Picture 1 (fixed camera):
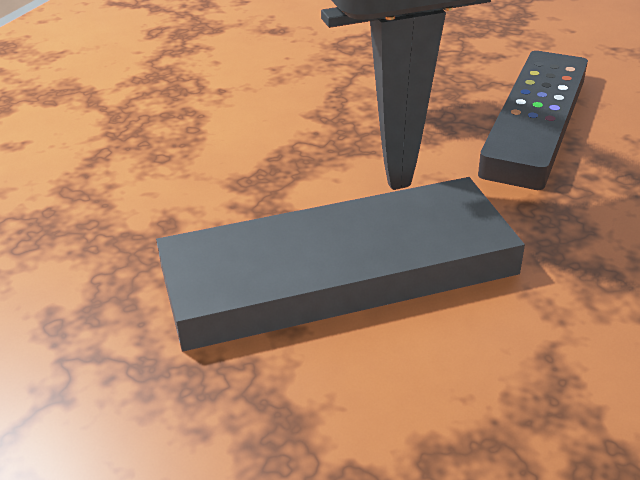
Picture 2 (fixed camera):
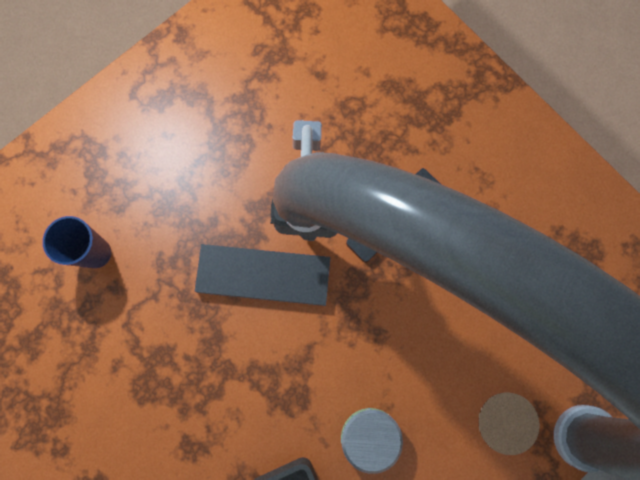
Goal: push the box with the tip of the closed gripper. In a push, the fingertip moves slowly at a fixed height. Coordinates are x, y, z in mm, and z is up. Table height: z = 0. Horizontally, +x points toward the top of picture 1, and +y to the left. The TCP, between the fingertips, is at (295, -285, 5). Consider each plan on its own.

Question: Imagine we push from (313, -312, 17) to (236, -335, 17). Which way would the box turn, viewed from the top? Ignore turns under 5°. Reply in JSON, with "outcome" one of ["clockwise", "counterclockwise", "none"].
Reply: {"outcome": "clockwise"}

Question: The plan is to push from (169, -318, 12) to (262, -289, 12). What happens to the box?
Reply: It slides, and turns counterclockwise by about 30° (seen from above).

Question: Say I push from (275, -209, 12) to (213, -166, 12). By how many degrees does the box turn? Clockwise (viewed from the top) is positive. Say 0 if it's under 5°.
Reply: -10

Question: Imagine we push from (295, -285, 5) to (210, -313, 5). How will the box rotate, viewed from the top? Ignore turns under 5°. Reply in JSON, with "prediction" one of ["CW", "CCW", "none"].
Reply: {"prediction": "CW"}

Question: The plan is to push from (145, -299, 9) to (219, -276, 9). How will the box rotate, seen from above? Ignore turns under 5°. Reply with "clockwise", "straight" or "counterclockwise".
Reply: counterclockwise

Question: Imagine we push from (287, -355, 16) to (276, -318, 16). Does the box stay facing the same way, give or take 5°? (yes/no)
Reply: yes
